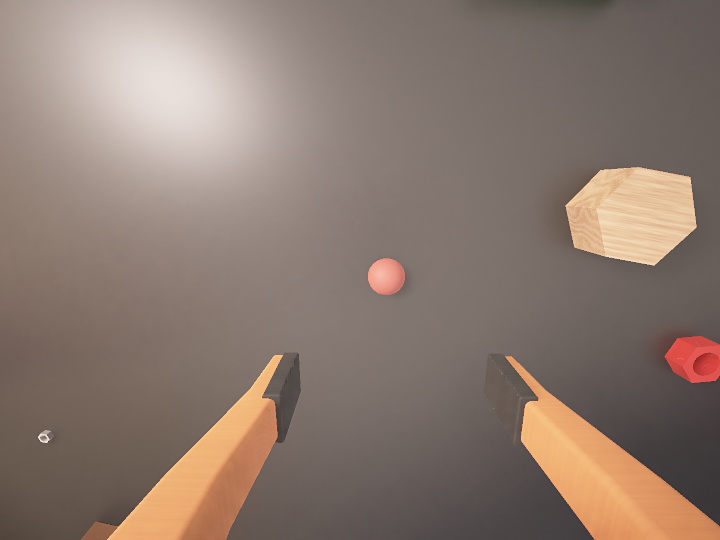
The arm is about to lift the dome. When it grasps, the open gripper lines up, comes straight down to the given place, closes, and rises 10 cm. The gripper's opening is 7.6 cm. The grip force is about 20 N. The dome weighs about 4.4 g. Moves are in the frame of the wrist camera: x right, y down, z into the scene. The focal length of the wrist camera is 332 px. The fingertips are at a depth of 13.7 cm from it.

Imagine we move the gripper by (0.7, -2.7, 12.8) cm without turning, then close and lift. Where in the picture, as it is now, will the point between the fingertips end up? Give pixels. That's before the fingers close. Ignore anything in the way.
(385, 289)

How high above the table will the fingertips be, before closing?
1.1 cm

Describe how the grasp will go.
It slips out of the fingers as they lift.

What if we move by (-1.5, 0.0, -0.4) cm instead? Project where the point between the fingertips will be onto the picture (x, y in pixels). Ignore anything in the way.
(356, 376)

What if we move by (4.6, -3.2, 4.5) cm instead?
(469, 289)
